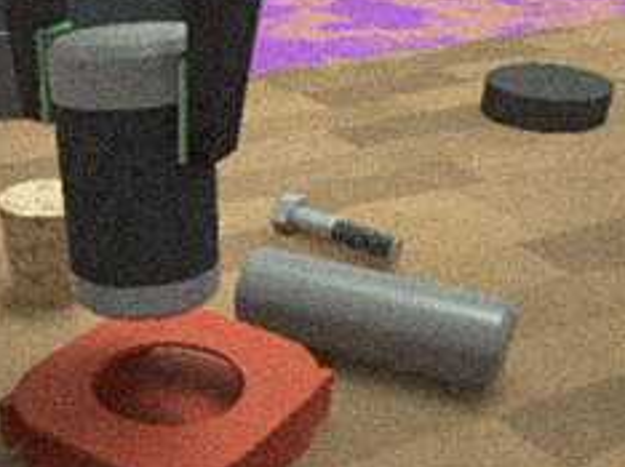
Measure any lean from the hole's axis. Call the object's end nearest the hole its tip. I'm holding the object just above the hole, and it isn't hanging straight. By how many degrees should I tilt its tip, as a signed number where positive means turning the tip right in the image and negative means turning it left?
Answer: -3°

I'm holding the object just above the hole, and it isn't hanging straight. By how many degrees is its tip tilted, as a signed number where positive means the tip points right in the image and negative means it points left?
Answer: 3°

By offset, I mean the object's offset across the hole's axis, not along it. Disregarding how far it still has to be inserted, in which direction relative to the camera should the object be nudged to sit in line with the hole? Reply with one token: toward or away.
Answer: toward

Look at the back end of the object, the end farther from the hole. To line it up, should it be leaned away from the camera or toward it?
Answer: Toward it

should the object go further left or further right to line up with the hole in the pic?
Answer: further right

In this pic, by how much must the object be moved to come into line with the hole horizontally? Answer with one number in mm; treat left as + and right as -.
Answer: -4.9 mm
